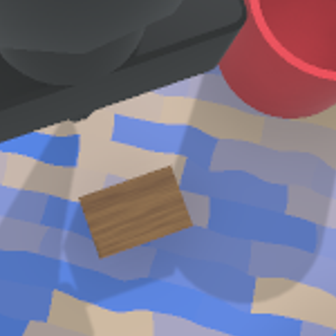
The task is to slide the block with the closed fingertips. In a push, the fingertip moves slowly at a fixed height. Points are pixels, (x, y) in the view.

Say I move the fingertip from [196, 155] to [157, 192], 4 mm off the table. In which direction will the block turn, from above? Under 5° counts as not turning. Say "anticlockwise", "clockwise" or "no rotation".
no rotation
